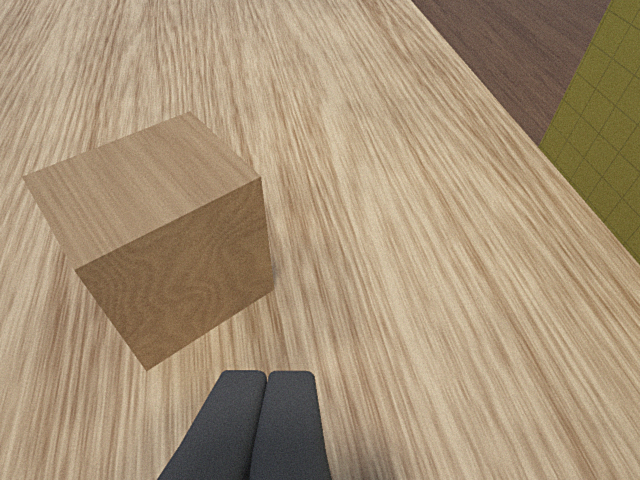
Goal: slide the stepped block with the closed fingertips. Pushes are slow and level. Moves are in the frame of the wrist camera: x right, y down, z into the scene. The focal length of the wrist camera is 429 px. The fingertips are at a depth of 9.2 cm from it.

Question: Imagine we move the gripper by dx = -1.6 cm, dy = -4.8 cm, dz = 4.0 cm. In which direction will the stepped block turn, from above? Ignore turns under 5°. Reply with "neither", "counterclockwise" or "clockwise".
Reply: counterclockwise
